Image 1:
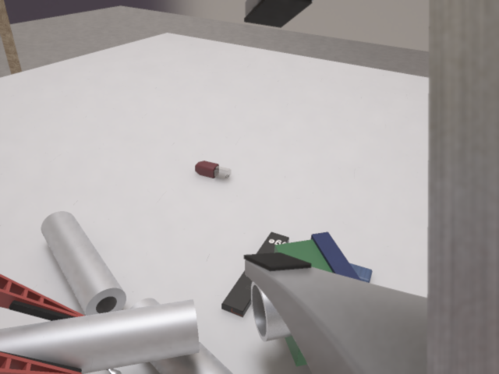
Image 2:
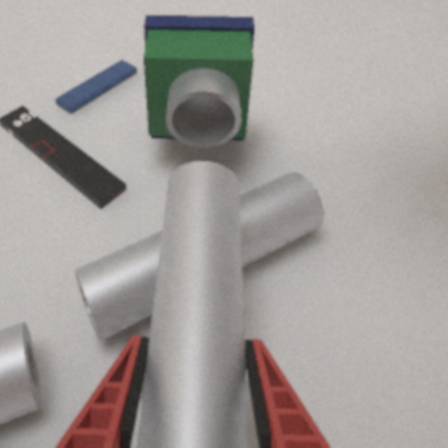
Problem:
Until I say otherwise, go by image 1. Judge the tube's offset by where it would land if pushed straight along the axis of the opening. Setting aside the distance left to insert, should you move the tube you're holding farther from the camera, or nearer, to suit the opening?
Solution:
Nearer
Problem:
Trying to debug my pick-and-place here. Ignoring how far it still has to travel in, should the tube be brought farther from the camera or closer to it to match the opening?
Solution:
Closer
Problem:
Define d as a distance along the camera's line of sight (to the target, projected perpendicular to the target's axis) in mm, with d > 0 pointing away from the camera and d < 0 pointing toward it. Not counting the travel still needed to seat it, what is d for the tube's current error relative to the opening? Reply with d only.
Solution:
2
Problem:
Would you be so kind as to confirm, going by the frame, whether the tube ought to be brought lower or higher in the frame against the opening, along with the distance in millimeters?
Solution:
Higher, 2 mm
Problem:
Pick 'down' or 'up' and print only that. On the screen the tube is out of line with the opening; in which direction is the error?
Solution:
down
